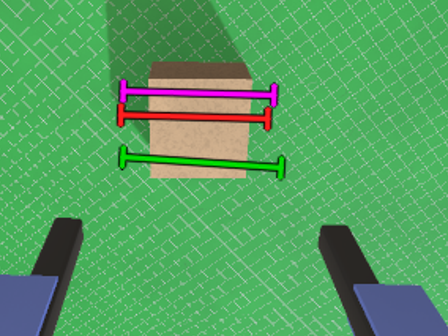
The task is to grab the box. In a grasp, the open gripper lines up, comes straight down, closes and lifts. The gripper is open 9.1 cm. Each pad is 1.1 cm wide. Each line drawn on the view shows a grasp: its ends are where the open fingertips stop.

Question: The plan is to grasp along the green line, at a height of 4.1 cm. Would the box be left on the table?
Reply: Yes
